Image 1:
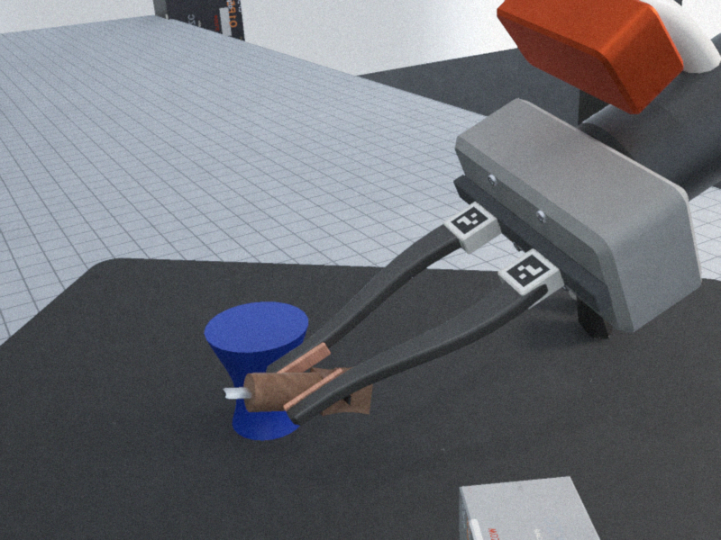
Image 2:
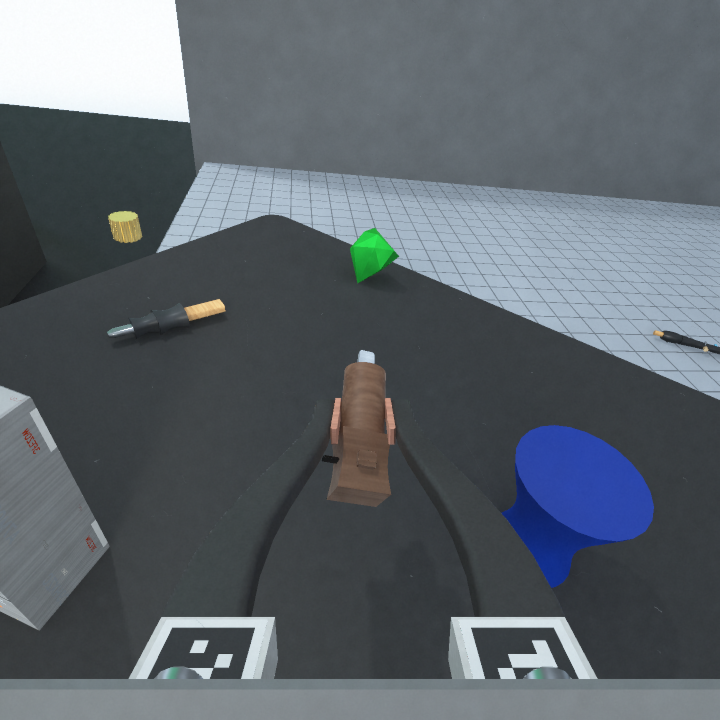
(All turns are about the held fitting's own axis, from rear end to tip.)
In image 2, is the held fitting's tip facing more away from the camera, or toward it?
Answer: Away
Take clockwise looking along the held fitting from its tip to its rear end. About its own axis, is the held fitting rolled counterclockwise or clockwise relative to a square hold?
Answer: Counterclockwise
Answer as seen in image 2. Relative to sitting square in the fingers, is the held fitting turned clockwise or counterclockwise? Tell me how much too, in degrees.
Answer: Clockwise, 18°
